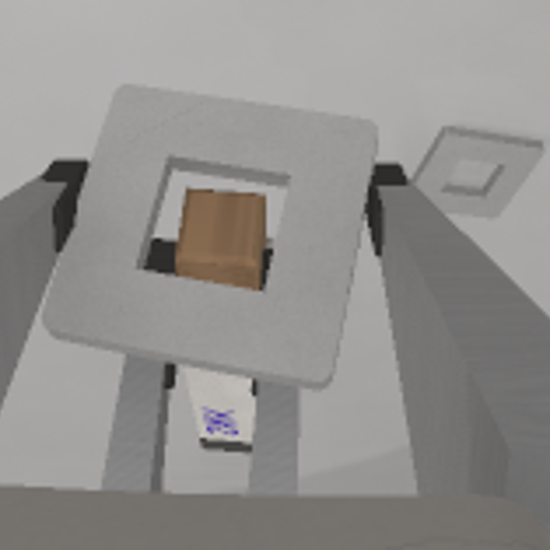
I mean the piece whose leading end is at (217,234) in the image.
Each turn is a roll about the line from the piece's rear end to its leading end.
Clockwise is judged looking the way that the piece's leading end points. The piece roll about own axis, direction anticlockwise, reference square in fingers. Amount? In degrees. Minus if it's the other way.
-11

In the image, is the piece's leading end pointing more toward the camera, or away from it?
Away
